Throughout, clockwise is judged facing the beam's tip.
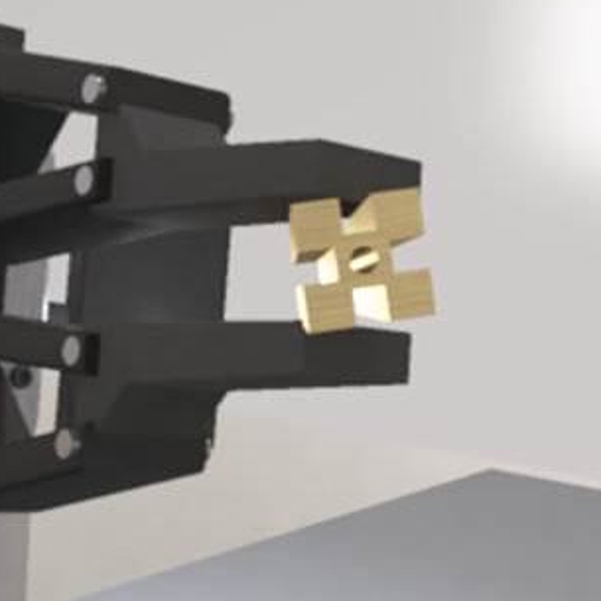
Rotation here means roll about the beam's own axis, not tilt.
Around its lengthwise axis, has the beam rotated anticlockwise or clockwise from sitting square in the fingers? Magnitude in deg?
Anticlockwise, 12°
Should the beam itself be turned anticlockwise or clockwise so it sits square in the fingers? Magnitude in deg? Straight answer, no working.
Clockwise, 12°
